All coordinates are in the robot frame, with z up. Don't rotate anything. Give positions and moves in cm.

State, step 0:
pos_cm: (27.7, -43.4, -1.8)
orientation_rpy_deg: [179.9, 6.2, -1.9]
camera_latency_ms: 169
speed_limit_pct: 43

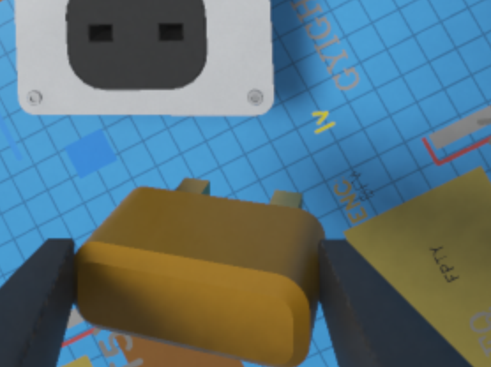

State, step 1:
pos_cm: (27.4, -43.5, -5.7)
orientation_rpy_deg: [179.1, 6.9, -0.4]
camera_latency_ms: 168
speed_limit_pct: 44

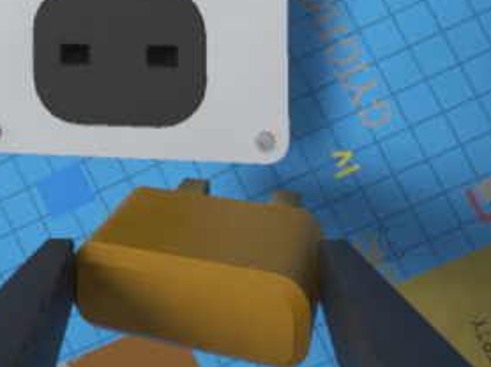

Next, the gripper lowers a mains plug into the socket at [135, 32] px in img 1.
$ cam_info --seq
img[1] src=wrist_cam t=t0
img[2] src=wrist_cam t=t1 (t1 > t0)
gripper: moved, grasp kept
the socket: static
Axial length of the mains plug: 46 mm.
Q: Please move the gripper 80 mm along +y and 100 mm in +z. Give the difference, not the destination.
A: (0.0, 8.0, 10.0)

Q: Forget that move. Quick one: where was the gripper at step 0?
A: (27.7, -43.4, -1.8)

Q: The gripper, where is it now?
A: (27.4, -43.5, -5.7)
